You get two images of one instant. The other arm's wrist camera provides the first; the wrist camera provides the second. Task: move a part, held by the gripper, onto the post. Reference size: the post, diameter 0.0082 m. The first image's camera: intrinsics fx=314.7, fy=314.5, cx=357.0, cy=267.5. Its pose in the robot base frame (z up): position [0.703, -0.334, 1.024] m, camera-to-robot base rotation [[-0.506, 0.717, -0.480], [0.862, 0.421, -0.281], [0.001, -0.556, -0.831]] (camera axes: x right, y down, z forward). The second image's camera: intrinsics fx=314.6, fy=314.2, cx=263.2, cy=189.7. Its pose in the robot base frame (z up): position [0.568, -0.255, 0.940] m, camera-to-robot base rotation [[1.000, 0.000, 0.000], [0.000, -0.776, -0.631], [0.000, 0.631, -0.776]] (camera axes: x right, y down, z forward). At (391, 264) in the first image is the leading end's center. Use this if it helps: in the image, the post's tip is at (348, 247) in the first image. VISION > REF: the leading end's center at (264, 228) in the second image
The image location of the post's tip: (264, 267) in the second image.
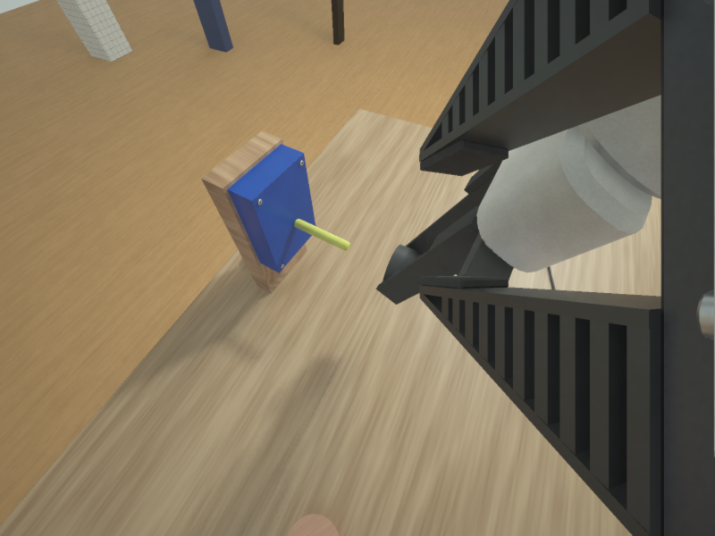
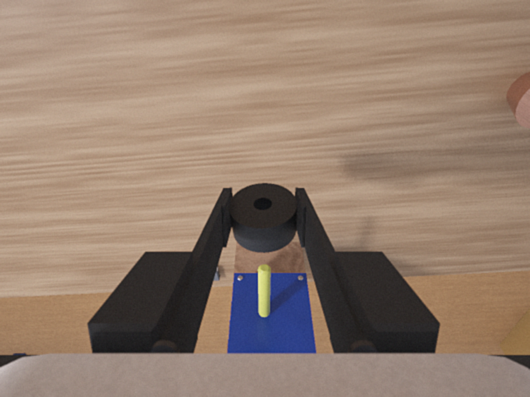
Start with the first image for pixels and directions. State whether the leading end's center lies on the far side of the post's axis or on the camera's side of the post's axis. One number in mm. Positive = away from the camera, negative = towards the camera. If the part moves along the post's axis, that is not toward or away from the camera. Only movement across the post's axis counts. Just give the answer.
-3
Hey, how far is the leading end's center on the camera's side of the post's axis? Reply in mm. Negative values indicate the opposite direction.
3
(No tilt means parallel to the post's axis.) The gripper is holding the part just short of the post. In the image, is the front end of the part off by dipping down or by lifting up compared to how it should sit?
down
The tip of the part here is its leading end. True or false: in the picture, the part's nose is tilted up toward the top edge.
False
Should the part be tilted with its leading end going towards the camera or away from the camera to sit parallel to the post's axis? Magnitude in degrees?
Away, 2°
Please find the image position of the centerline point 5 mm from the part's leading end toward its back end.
(397, 267)
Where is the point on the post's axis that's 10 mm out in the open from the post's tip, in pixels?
(359, 252)
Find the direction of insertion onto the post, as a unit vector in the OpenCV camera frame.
[-0.86, -0.42, 0.28]
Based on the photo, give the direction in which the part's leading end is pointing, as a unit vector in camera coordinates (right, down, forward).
[-0.89, -0.38, 0.26]
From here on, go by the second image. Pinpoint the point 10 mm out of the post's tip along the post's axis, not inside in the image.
(264, 257)
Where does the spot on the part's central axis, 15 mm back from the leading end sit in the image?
(263, 208)
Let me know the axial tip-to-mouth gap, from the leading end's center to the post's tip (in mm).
40 mm
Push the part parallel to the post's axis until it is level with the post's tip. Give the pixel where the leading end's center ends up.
(264, 272)
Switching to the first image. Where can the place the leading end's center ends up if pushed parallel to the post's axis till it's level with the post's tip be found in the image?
(348, 244)
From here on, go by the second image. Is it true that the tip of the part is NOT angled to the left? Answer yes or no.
yes
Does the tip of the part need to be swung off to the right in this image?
No.
